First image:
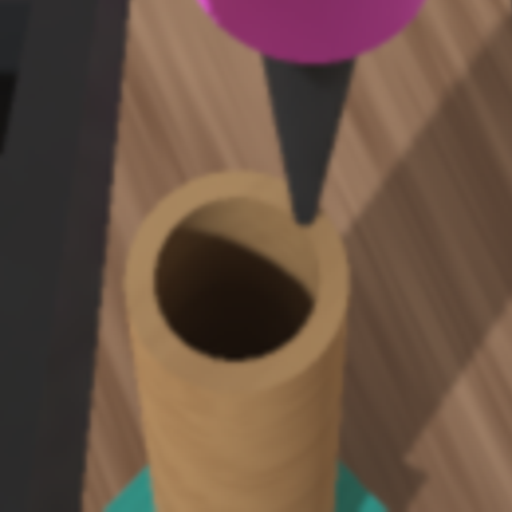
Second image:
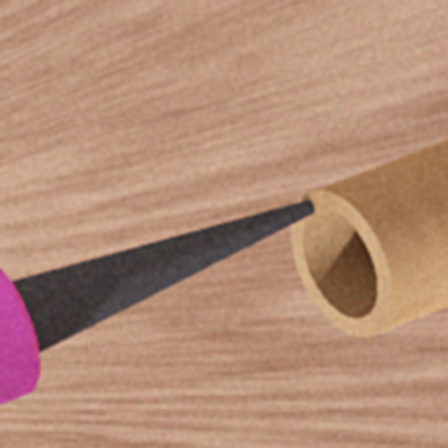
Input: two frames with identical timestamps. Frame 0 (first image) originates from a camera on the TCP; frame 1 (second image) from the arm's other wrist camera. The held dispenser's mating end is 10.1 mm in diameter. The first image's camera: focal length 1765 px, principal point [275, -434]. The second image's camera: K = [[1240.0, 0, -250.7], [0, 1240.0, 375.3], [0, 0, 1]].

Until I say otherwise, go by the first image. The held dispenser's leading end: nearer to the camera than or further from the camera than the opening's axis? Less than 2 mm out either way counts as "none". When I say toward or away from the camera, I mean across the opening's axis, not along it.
Further
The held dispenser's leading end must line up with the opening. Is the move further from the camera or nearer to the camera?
Nearer
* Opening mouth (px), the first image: [236, 277]
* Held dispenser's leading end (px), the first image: [304, 216]
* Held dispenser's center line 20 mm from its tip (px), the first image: [307, 104]
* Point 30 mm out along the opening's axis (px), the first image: [230, 105]
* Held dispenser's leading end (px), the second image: [310, 207]
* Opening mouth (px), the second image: [338, 264]
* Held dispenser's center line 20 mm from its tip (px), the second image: [166, 262]
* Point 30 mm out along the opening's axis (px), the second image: [121, 349]
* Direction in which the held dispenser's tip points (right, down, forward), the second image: [0.93, -0.36, 0.07]
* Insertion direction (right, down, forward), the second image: [0.93, -0.36, 0.07]
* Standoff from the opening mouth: 0.000 m
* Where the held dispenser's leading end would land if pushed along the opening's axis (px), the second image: [311, 206]
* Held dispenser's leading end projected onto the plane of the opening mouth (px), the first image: [304, 217]
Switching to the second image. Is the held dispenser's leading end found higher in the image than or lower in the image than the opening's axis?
Higher
